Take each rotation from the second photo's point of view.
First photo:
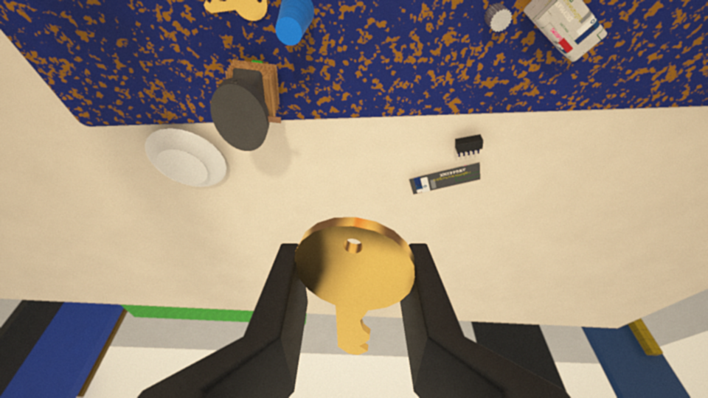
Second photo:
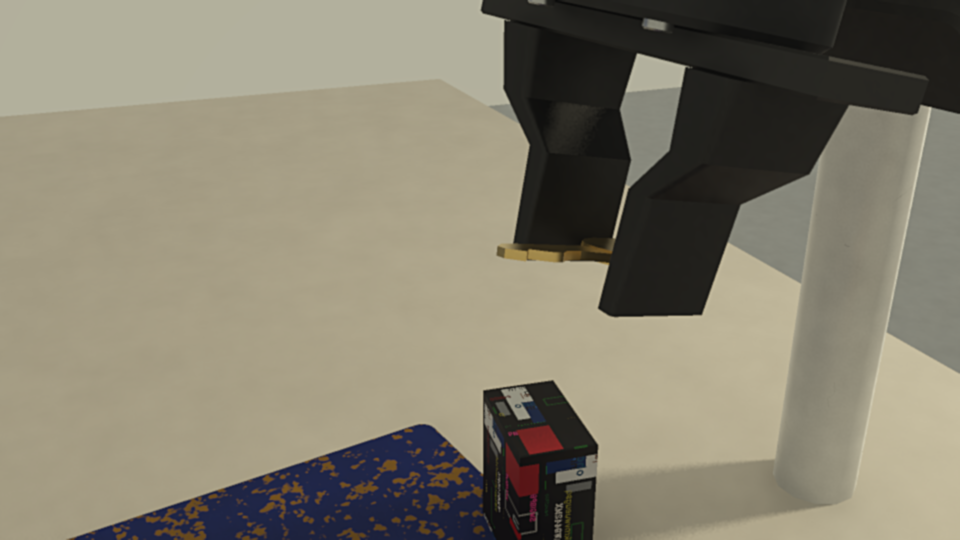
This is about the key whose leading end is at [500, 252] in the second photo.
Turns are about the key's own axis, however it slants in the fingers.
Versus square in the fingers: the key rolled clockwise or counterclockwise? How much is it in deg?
counterclockwise, 9°
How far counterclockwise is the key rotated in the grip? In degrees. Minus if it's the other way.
9
